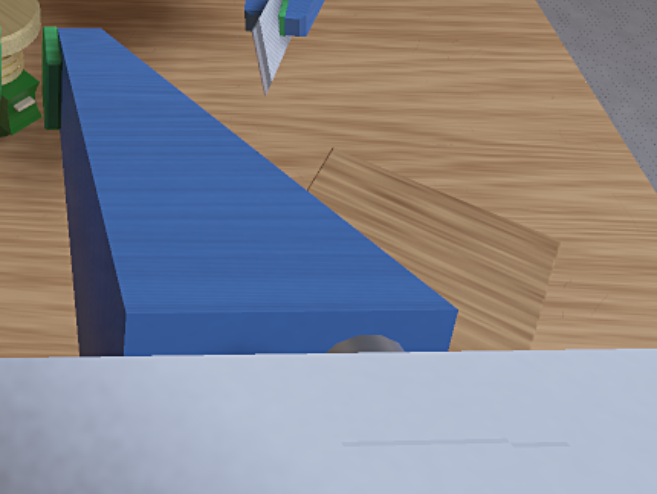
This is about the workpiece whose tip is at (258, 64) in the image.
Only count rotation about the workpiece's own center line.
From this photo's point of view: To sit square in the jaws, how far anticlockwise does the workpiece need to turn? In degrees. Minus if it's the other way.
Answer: -13

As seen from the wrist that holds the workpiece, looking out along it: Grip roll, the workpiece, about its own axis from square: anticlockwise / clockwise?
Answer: clockwise
